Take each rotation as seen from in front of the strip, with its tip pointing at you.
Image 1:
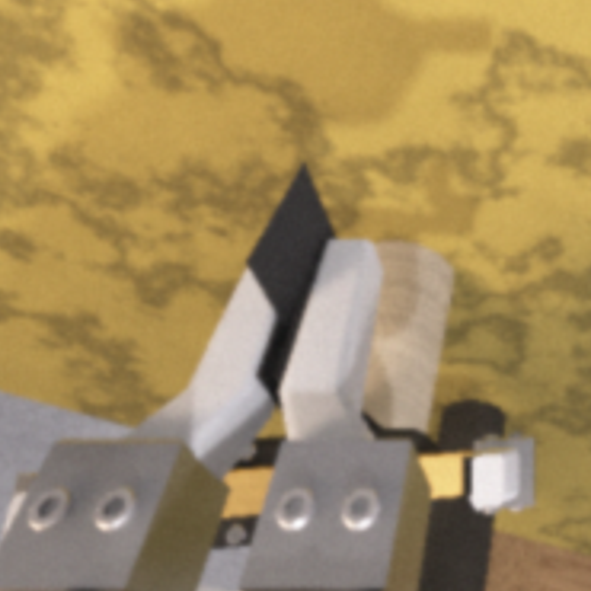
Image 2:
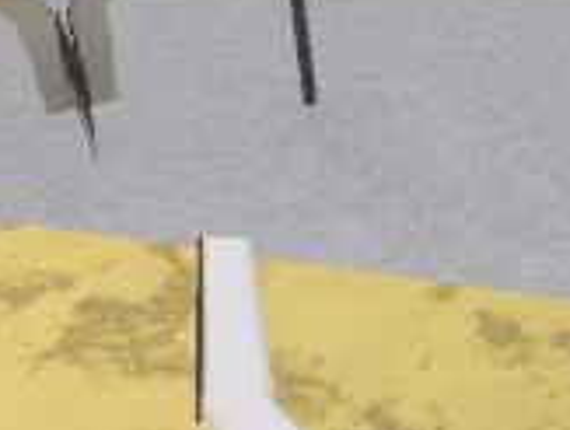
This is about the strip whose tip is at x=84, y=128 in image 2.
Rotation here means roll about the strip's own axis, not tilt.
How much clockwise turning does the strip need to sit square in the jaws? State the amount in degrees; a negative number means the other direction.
+8
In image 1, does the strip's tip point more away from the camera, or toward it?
Away
